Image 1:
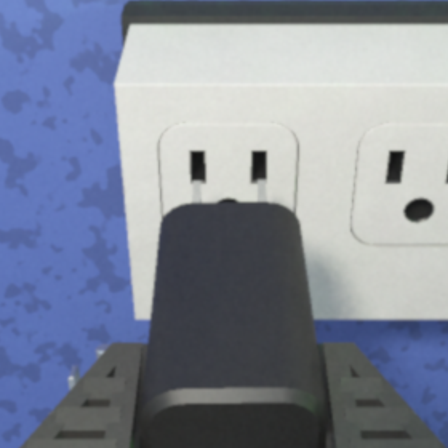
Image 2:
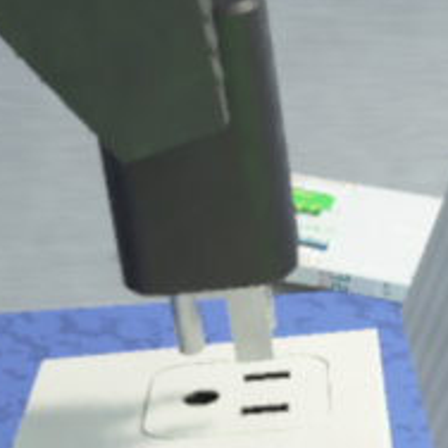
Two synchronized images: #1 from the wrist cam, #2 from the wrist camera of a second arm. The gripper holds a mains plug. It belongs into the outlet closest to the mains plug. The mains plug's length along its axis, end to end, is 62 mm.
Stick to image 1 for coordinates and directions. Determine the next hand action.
It's lined up and straight, so guide it straight in.
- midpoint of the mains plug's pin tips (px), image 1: [229, 213]
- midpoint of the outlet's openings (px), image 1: [228, 187]
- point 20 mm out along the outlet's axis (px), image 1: [228, 245]
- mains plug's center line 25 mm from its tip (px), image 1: [230, 294]
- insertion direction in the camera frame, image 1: [0.00, -0.56, 0.83]
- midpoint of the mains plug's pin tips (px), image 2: [226, 347]
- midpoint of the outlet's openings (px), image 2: [235, 394]
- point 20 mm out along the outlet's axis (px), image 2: [218, 288]
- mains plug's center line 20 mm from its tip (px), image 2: [208, 239]
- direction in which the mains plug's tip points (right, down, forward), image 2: [0.21, 0.93, 0.31]
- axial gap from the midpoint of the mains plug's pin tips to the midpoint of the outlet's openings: 9.1 mm
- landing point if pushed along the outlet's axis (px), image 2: [234, 395]
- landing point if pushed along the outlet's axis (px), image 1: [229, 188]
